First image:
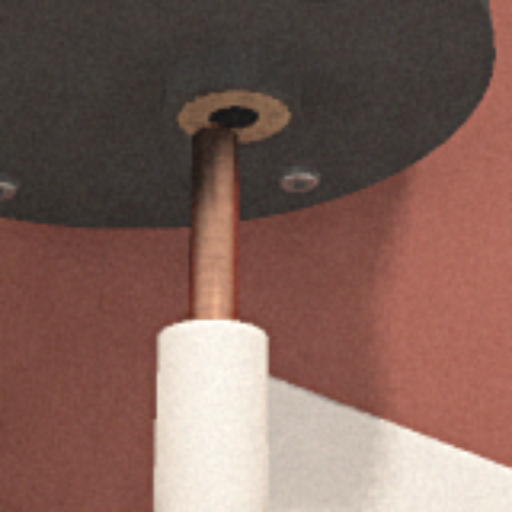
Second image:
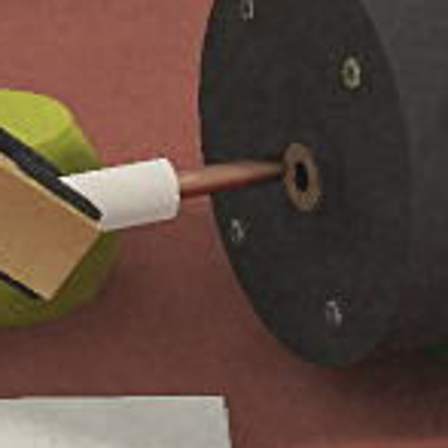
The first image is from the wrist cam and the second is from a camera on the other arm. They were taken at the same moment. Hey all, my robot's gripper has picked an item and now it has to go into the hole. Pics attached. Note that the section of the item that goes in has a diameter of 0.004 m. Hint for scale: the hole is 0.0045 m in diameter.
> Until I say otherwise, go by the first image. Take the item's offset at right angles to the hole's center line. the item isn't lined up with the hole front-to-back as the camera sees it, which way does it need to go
back, away from the camera

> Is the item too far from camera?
No

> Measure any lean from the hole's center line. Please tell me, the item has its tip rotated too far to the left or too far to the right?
Too far to the right.

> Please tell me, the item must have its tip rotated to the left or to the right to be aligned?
To the left.

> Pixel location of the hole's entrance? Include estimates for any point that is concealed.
(233, 117)

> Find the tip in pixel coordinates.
(215, 131)

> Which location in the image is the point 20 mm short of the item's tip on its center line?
(212, 363)

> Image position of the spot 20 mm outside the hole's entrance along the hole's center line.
(242, 343)

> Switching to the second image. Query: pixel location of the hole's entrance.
(301, 177)

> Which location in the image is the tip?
(283, 165)

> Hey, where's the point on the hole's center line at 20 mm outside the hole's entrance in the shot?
(173, 203)

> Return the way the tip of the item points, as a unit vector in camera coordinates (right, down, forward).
[0.96, -0.21, 0.19]

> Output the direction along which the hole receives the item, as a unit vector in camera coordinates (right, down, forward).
[0.95, -0.23, 0.22]

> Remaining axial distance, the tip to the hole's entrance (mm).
2.0 mm

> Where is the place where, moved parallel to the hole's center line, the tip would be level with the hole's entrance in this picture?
(295, 163)

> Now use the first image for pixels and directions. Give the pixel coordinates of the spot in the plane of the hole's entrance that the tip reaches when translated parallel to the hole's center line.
(214, 110)
